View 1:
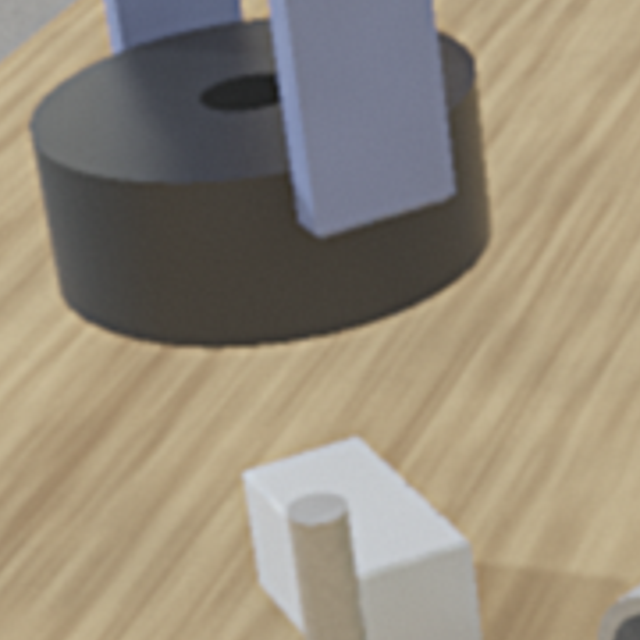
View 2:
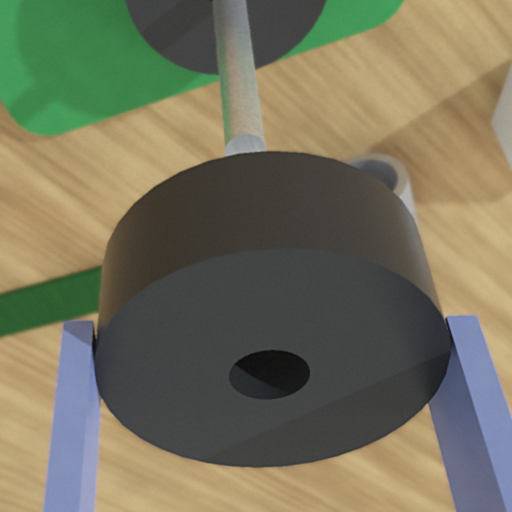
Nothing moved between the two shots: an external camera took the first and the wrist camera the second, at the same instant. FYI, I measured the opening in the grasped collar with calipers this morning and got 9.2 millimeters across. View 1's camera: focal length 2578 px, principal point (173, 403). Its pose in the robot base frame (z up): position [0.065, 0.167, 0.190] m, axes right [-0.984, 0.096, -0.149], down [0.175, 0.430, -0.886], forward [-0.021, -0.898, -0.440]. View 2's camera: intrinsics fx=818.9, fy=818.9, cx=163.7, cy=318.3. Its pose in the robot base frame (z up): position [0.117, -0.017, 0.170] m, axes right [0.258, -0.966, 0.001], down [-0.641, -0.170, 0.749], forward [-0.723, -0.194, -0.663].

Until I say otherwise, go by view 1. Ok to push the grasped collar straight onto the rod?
Yes. It's lined up and straight, so push it straight on.
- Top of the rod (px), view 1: (317, 508)
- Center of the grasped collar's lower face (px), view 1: (273, 251)
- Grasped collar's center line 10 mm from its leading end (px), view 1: (259, 149)
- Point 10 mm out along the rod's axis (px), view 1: (303, 415)
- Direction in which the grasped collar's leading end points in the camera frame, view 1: [0.15, 0.88, 0.45]
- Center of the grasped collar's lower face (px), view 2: (260, 278)
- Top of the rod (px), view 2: (245, 150)
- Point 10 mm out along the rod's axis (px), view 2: (250, 194)
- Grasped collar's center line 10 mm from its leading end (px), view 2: (265, 338)
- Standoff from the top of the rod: 27.0 mm
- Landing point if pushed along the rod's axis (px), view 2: (245, 147)
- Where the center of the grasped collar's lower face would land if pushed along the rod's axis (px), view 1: (310, 509)
